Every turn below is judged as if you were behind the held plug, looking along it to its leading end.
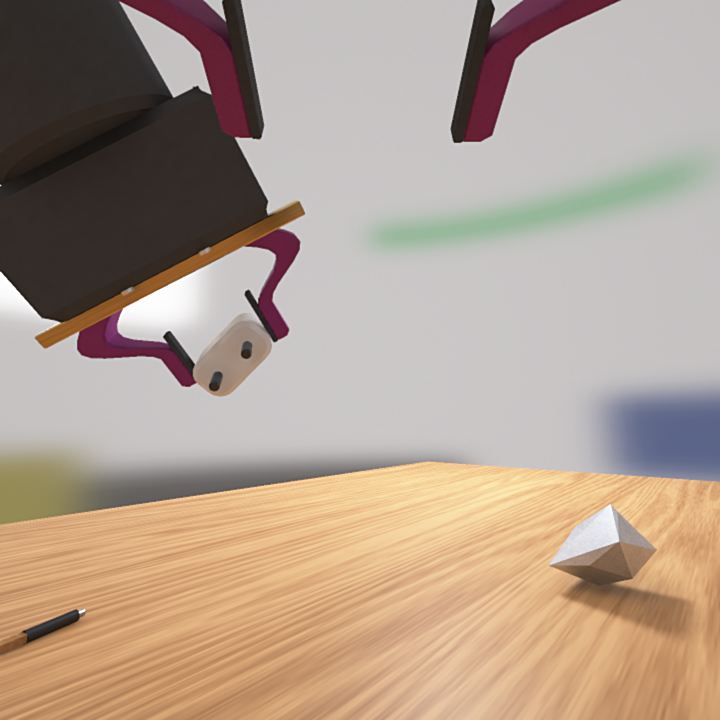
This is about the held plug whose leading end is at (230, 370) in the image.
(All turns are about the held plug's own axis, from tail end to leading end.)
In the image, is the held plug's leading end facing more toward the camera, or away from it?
toward

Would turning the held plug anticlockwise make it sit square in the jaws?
yes
